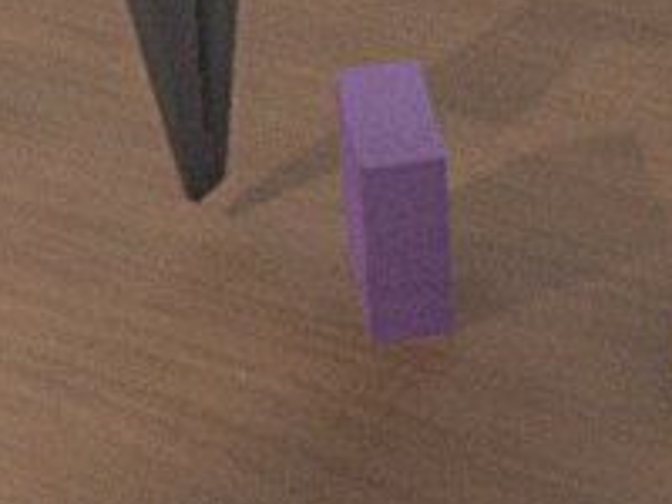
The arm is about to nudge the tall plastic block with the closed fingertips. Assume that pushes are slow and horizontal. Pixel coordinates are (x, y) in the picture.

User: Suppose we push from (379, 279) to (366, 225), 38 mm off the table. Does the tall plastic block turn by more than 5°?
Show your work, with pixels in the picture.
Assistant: In the picture, it goes mostly up.
The center of mass is at (394, 202). Projected to the push's height, it's at (393, 181).
The push's line passes left of the center of mass.
Pushing up, left of the center of mass, turns it clockwise.
Answer: Yes
